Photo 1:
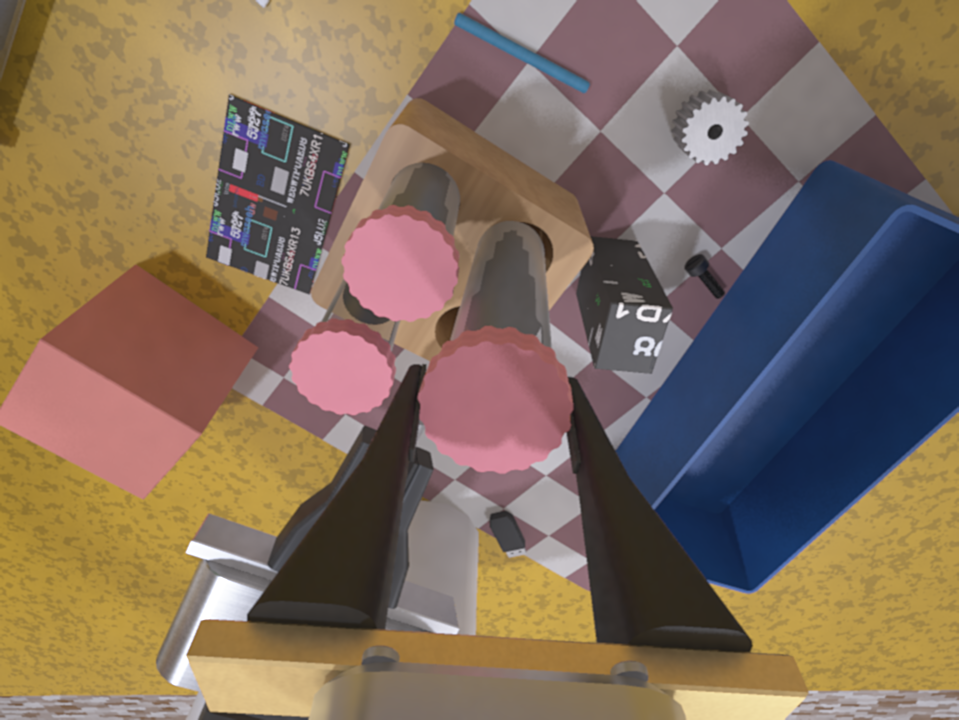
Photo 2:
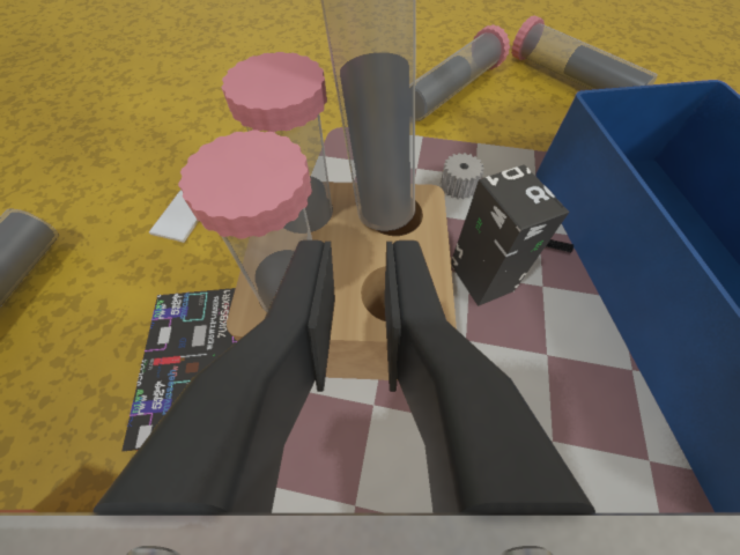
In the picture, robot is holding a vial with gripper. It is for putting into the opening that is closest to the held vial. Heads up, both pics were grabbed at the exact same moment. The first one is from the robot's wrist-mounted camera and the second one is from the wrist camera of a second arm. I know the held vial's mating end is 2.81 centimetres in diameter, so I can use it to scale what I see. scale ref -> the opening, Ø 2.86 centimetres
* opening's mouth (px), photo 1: [519, 254]
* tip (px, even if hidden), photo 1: [510, 254]
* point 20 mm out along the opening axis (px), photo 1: [520, 275]
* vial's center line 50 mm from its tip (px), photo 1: [505, 297]
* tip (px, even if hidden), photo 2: [386, 210]
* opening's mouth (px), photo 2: [394, 213]
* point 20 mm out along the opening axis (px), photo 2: [396, 184]
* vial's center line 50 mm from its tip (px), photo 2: [378, 114]
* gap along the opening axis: 2.8 mm
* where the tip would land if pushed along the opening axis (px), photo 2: [386, 214]
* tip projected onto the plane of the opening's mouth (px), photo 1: [510, 251]

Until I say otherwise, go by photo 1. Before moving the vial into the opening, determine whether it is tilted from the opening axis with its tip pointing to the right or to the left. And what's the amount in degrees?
right, 2 degrees

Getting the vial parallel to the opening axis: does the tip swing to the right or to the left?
left

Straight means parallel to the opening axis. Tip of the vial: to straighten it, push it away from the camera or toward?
Toward

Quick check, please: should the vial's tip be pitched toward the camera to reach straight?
Yes

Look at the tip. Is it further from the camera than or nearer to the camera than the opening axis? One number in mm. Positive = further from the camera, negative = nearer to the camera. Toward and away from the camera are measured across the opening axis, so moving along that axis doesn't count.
-1.7

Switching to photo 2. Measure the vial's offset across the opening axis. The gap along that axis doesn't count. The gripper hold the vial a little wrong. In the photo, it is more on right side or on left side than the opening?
Left side

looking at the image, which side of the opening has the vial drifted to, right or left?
left
